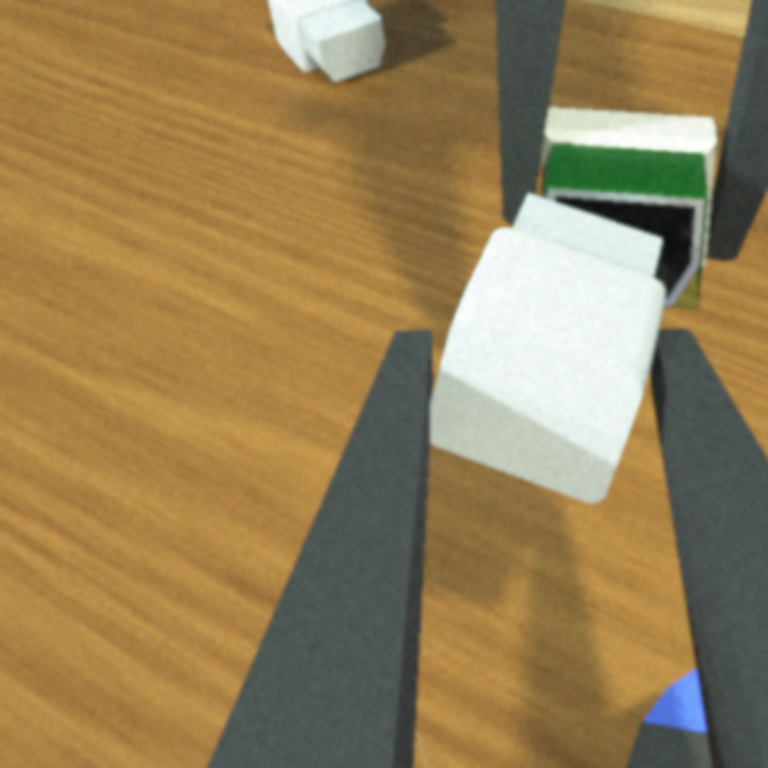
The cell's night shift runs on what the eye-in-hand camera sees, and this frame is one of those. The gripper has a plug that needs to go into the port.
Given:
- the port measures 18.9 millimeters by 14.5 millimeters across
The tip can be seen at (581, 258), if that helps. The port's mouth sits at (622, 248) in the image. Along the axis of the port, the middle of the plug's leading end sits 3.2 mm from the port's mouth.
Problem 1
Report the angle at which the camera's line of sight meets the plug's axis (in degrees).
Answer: 33°
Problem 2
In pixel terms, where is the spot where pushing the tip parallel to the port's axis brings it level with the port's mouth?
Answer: (582, 247)
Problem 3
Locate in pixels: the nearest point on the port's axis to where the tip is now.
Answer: (621, 260)
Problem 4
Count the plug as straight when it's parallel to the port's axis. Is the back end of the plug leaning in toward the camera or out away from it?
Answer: away
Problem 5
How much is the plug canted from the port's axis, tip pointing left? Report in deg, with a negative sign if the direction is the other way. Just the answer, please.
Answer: -7
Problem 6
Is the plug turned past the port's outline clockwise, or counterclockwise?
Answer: clockwise
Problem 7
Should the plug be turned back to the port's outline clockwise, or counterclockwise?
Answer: counterclockwise
